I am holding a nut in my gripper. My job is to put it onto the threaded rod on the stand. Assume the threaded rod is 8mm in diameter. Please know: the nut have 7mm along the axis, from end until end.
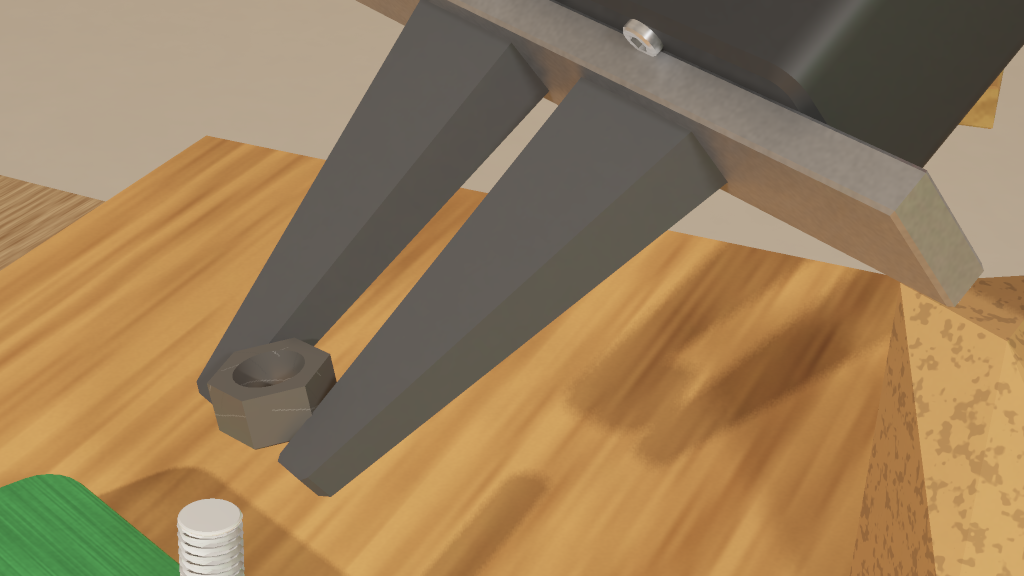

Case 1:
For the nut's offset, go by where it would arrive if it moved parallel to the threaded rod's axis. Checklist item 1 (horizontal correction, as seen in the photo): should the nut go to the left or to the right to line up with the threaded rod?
Left
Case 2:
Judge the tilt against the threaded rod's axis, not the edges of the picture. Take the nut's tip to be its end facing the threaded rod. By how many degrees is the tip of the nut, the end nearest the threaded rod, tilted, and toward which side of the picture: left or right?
11.0° to the right
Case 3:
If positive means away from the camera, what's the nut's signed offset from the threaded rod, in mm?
+1 mm
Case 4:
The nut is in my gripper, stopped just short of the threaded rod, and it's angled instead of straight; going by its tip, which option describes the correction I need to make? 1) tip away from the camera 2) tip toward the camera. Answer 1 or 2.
1
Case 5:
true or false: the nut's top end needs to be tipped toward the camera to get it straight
true
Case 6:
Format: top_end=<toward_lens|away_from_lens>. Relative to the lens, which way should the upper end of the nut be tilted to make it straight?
top_end=toward_lens
